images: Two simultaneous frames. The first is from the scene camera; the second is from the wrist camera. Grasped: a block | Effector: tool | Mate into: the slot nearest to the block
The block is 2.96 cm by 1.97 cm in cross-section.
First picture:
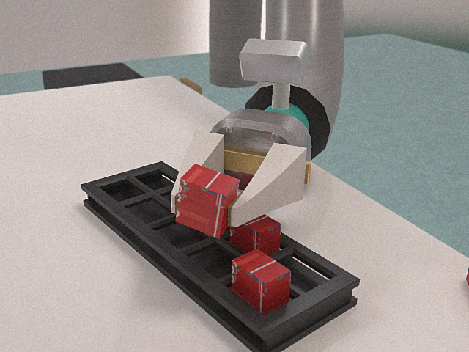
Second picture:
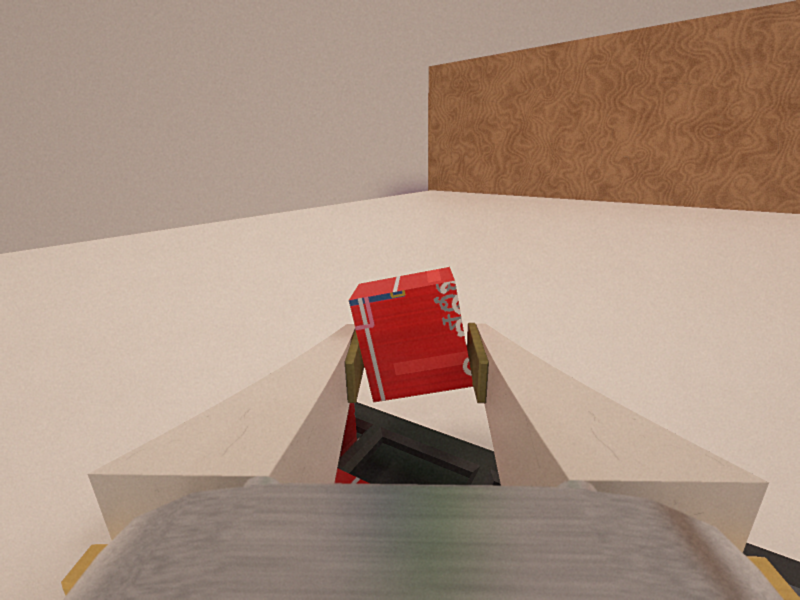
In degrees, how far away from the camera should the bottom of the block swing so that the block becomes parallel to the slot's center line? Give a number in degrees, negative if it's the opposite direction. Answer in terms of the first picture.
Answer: -9
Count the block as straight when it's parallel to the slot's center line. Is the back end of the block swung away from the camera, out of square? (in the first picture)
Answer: No
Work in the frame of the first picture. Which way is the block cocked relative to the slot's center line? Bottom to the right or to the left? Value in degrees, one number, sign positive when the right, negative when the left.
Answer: -7
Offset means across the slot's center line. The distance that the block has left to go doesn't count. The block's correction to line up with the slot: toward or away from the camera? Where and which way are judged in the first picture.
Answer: Away
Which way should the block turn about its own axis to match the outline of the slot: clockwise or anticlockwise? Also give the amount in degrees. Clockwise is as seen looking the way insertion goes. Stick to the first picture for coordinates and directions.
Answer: Clockwise, 28°
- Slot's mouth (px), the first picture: (217, 257)
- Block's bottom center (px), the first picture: (204, 221)
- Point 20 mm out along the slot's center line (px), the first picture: (216, 230)
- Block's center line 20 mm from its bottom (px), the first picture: (207, 195)
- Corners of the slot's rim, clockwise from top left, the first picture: (185, 252), (216, 239), (249, 262), (218, 277)
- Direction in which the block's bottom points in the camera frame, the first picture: [-0.14, 0.82, 0.56]
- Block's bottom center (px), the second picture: (422, 379)
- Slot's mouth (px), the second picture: (406, 472)
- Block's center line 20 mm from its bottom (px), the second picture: (410, 319)
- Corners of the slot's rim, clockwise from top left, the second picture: (382, 432), (472, 467), (439, 527), (339, 478)
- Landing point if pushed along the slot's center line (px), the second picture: (422, 455)
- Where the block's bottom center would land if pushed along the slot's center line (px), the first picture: (204, 261)
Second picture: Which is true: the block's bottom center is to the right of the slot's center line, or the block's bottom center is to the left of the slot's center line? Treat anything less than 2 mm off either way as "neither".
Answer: Right
